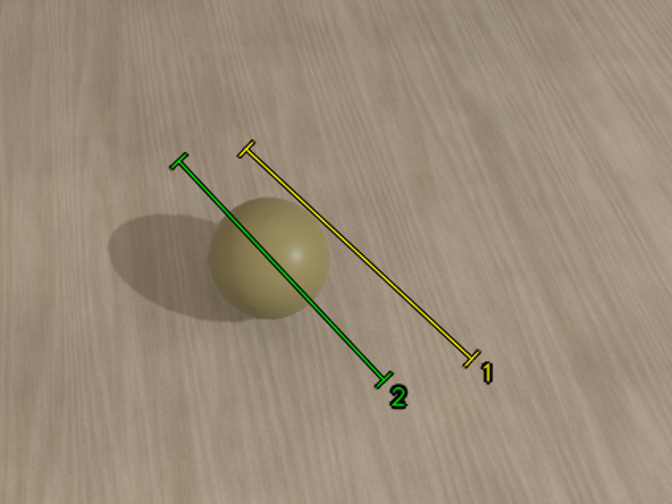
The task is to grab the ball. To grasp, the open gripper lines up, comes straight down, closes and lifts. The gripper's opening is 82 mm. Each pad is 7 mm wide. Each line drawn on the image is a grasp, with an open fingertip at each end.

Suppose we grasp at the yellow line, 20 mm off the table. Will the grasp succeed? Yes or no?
No
